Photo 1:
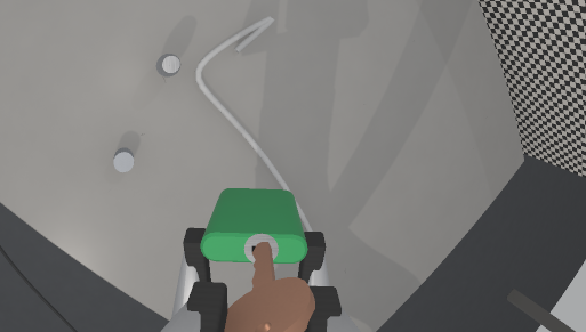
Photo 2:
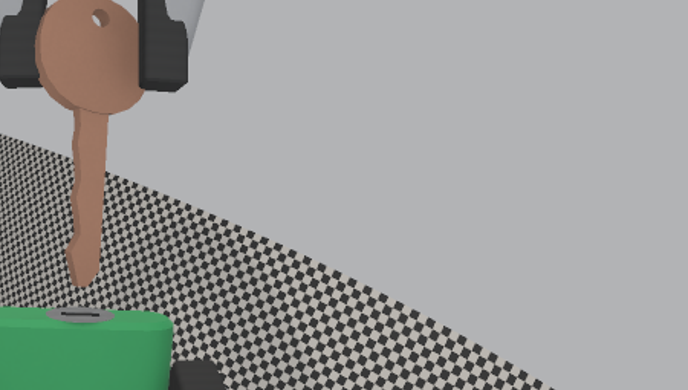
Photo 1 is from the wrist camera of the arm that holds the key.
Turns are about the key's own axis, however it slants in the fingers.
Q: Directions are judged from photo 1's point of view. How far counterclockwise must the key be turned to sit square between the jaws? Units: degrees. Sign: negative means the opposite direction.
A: -29.1

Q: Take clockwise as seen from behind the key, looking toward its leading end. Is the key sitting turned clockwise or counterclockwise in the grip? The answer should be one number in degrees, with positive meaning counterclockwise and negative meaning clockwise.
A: 29.1
